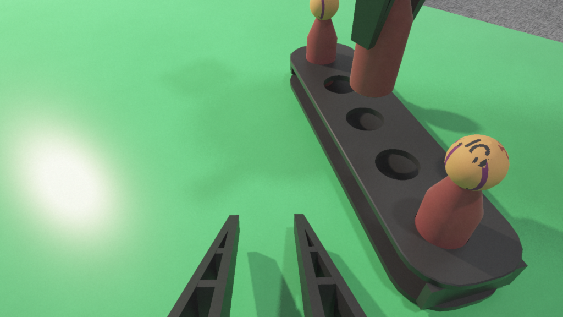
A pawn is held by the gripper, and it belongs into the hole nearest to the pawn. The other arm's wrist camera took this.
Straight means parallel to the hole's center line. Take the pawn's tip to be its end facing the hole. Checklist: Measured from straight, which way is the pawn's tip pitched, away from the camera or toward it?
The tip is pitched 5° away from the camera.
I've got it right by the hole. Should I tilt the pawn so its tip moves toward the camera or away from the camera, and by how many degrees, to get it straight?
Tip toward the camera, 5°
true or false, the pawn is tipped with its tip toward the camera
false
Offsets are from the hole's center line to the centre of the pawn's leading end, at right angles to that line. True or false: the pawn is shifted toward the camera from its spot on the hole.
True
